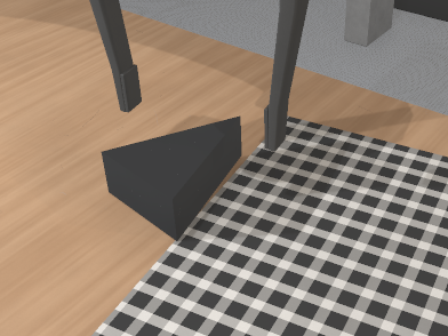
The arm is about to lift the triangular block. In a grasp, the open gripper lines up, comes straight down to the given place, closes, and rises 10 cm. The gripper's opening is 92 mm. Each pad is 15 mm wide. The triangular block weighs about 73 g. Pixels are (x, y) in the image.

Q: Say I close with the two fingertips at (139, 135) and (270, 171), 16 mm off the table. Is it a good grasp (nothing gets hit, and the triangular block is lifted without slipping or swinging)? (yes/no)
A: yes
